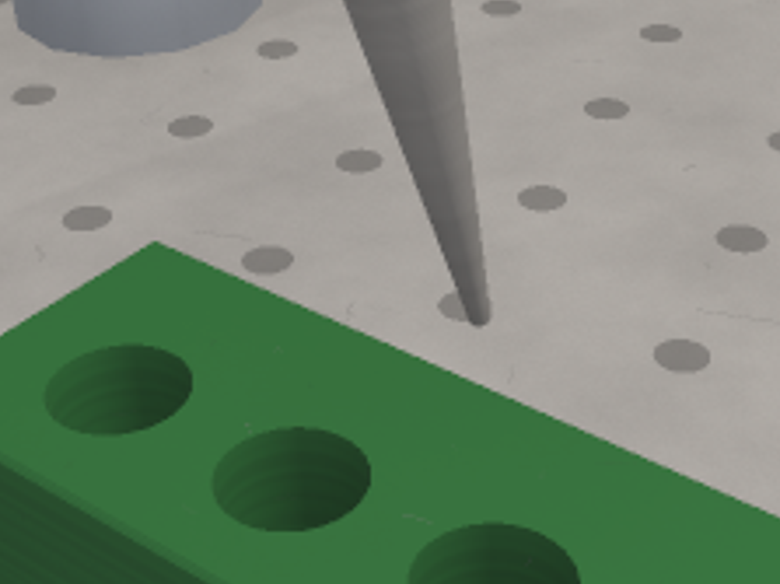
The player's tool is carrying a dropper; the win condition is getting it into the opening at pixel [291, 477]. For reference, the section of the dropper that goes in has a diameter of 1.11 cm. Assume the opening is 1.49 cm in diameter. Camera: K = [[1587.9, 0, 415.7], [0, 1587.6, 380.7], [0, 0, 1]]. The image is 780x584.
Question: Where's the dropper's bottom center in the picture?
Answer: (480, 319)
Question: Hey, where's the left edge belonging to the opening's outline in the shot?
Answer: (211, 481)
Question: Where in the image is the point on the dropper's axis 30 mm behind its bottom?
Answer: (412, 53)
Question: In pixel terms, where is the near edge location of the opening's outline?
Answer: (289, 532)
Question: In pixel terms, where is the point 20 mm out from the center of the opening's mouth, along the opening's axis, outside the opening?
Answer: (275, 300)
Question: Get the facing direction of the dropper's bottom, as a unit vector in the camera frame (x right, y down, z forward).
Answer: [0.22, 0.76, 0.61]
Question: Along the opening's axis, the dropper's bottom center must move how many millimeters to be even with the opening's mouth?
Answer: 5 mm
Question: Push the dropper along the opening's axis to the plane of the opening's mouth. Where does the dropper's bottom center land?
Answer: (480, 360)
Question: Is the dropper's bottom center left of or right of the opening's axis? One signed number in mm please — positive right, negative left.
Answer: +19
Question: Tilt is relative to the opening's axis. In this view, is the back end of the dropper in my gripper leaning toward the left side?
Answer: Yes
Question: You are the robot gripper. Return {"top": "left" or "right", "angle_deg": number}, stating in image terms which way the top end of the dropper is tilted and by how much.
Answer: {"top": "left", "angle_deg": 11.8}
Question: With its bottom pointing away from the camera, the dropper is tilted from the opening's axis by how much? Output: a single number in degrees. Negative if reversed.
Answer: +1.0
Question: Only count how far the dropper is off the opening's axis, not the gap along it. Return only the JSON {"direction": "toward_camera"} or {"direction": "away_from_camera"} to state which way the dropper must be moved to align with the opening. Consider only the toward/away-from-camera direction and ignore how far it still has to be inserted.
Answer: {"direction": "toward_camera"}
